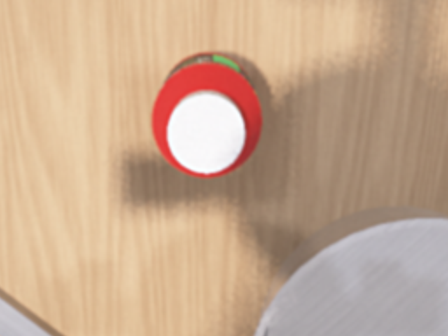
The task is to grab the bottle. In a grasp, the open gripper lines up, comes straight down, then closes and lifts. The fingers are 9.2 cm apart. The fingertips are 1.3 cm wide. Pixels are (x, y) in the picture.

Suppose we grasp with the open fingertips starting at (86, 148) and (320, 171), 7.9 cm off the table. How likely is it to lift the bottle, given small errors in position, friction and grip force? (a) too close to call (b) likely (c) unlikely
a
